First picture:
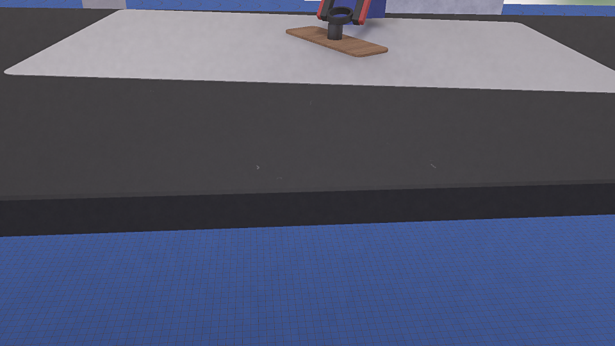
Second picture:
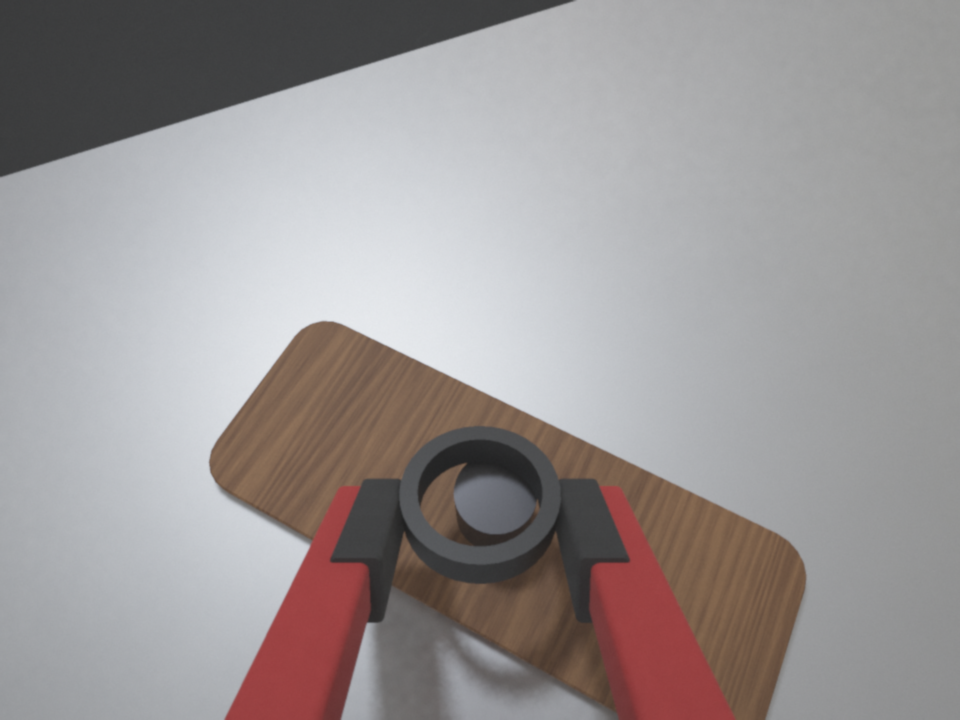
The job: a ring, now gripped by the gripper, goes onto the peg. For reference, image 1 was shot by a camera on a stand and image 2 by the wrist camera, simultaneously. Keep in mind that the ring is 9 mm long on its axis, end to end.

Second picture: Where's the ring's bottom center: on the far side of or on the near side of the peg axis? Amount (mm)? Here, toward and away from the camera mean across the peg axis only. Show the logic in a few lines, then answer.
The second picture: bottom at (479, 511), peg at (495, 492)
The first picture: bottom at (340, 18), peg at (335, 24)
Let g be the gap along the axis, d the offset away from the second picture's camera, and s the offset to the right in the second picture
s ≈ -3.5 mm
In the second picture it looks -4.5 mm out along the axis: 0.28 g + 0.96 d + 0.03 s = -4.5
In the first picture it looks 6.8 mm out along the axis: 0.98 g - 0.18 d + 0.08 s = 6.8
Solving: g = 6.1 mm, d = -6.3 mm
So: 6.3 mm to the near side

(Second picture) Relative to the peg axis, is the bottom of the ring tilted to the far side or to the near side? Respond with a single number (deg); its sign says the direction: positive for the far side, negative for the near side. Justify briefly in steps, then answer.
If it were straight, the ring would be seen about 15° from end-on
It's seen about 31° from end-on
Its back end leans 31 - 15 = 16° to the far side, so its bottom points to the near side
So: -16

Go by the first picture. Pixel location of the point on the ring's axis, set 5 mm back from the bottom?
(340, 15)

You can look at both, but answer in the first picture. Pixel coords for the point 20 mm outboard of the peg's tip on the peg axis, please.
(336, 7)

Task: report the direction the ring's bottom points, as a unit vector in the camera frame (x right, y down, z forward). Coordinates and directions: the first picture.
[0.09, 0.72, 0.69]

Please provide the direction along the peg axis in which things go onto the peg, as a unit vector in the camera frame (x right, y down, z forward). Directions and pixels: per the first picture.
[-0.03, 0.87, 0.49]

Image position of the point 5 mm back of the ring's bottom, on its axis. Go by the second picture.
(480, 499)

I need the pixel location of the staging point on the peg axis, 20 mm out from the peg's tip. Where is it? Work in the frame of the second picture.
(497, 464)

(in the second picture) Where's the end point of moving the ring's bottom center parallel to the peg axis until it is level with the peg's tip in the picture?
(479, 518)

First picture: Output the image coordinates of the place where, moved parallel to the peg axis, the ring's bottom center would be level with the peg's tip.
(339, 23)

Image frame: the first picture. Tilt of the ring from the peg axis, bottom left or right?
right

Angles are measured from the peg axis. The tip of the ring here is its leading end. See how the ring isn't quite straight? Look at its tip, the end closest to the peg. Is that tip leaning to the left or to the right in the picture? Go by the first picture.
Right
